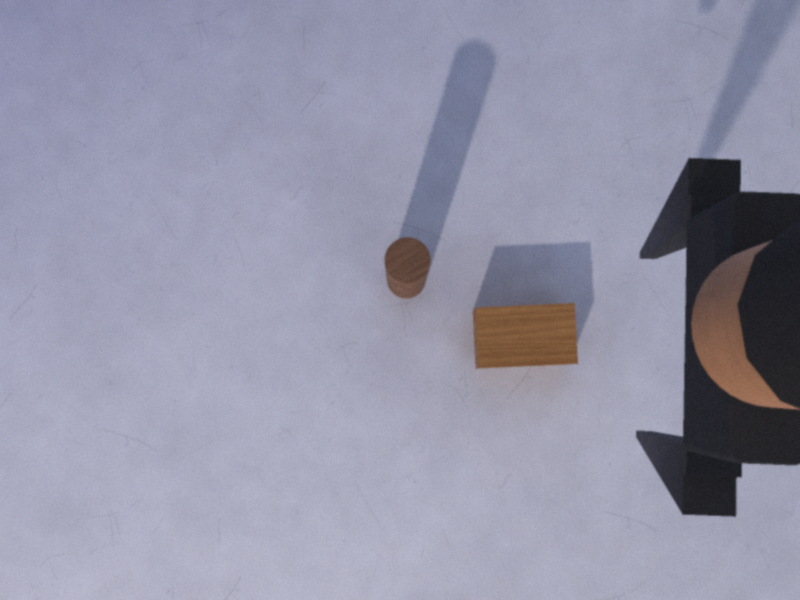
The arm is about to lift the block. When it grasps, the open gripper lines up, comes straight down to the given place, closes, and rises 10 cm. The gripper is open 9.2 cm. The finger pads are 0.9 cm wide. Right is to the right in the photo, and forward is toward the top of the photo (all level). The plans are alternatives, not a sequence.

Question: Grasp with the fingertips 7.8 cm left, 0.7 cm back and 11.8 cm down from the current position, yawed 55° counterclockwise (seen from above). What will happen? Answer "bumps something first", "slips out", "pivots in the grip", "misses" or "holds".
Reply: bumps something first

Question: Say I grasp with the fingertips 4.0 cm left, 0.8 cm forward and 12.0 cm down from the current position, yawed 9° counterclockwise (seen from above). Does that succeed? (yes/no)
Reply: yes

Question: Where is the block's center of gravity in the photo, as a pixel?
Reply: (523, 336)

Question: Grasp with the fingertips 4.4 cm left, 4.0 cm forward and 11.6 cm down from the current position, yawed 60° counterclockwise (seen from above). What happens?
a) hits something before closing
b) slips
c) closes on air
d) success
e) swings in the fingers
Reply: b

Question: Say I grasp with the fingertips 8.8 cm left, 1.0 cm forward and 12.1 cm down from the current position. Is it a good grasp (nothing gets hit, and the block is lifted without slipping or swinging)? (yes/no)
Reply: no

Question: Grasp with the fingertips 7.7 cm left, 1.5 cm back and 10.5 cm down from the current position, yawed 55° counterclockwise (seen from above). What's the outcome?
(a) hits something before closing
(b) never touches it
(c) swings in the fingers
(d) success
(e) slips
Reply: e

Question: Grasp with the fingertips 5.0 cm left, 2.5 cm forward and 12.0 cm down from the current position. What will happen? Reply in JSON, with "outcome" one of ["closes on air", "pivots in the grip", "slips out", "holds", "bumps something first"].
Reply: {"outcome": "holds"}

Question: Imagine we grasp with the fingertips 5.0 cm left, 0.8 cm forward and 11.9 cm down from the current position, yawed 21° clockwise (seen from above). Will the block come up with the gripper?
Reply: Yes.

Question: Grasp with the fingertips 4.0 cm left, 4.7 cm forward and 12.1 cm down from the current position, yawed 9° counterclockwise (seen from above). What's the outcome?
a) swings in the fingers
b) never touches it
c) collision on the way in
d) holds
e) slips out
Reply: c

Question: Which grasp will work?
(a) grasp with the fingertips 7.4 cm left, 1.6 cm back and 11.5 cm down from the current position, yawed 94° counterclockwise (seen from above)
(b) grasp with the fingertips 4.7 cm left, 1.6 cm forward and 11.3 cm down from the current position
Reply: (b)
